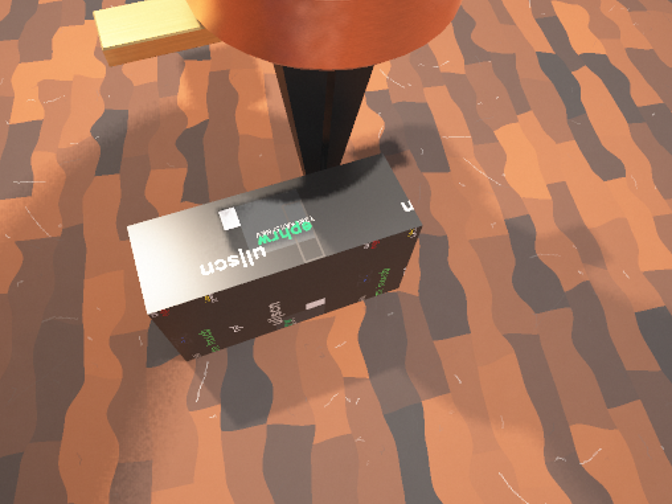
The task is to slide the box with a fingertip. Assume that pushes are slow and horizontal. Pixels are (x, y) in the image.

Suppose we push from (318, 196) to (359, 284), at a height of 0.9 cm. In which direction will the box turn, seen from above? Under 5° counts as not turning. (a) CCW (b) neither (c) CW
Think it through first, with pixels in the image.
In the image, it goes mostly down.
The center of mass is at (280, 261). Projected to the push's height, it's at (283, 280).
The push's line passes right of the center of mass.
Pushing down, right of the center of mass, turns it clockwise.
Answer: c
